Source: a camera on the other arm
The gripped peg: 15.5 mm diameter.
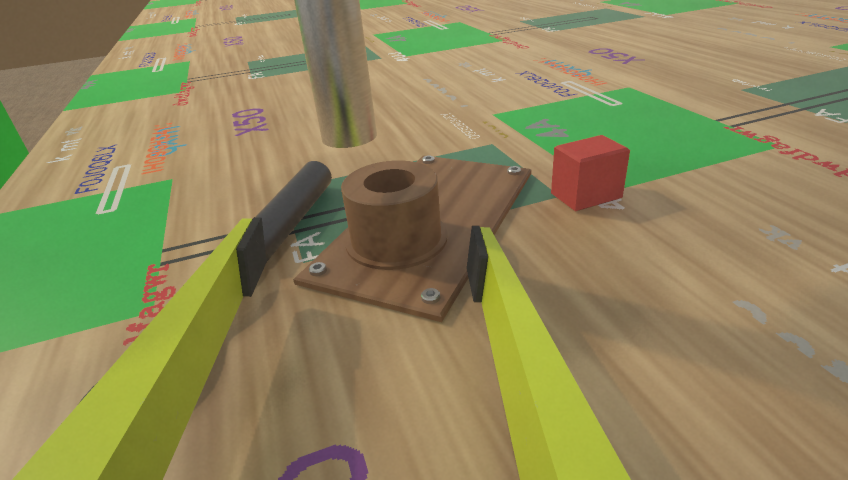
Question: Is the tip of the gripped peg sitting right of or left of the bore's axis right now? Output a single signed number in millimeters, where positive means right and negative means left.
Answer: -10
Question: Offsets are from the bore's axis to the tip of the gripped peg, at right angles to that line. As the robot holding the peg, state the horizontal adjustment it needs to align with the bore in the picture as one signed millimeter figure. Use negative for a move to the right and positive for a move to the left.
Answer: -10 mm
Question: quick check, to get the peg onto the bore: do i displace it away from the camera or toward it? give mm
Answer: away from the camera, 2 mm
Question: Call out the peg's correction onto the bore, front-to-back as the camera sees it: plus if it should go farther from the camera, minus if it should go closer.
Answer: +2 mm
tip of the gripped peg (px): (349, 136)
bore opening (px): (389, 180)
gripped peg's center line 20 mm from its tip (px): (337, 64)
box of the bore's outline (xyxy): [363, 169, 415, 192]
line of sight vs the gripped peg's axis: 69 degrees
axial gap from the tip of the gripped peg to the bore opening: 16 mm
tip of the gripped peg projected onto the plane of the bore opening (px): (358, 187)
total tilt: 0 degrees
